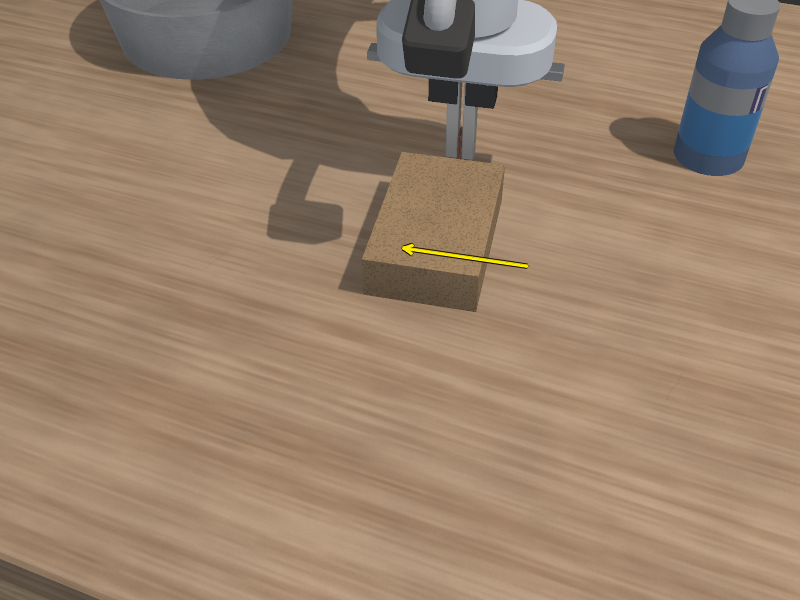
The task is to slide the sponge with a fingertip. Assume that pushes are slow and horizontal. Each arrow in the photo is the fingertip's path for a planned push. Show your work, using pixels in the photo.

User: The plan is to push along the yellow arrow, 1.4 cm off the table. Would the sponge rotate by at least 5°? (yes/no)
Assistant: Center of mass: (436, 227)
Path: (526, 266) to (403, 248)
Looking along the push, its line passes 2.1 cm left of the center of mass.
Pushing on the left turns it clockwise.
Answer: yes
